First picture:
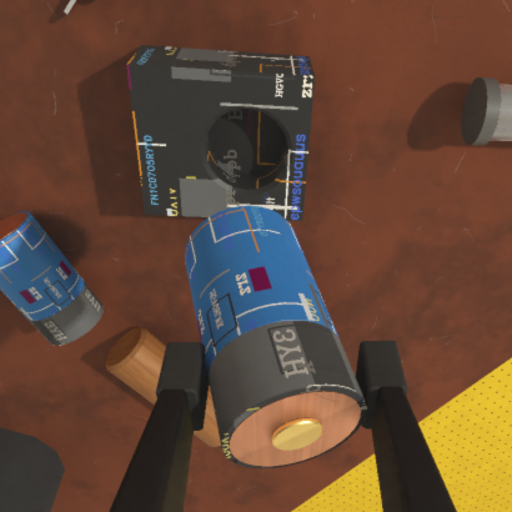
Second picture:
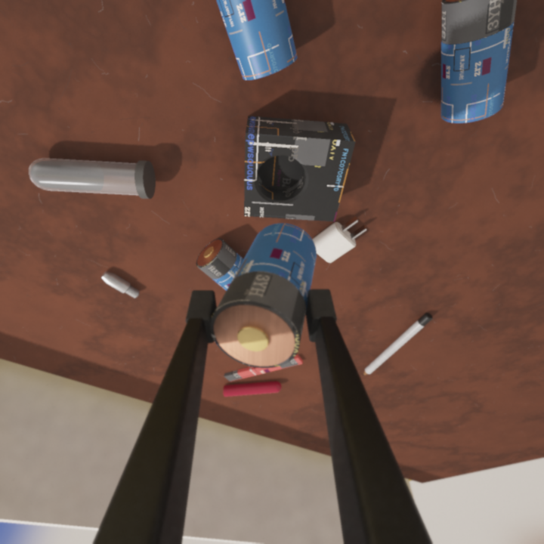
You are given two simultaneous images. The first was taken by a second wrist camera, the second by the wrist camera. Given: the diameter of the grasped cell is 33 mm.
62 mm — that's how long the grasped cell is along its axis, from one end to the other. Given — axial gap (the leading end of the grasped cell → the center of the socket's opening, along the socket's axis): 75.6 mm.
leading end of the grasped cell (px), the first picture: (241, 251)
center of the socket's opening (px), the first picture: (246, 152)
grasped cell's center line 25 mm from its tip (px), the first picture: (260, 313)
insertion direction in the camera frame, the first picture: [-0.06, -0.62, 0.78]
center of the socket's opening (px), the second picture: (281, 180)
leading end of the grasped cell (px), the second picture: (284, 252)
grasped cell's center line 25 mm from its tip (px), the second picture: (274, 280)
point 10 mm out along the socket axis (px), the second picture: (281, 187)
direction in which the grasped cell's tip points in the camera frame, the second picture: [0.21, -0.55, 0.81]
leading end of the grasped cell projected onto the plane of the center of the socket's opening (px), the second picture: (280, 180)
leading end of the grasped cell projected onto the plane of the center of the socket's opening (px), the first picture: (247, 153)
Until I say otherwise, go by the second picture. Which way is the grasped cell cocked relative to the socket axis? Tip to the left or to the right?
right
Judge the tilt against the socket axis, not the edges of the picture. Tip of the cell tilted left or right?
Right
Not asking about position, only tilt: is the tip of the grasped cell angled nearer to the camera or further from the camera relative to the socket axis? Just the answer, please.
further
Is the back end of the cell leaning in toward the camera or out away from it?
toward
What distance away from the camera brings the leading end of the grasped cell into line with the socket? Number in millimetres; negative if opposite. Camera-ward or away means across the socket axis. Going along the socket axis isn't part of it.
+0.2
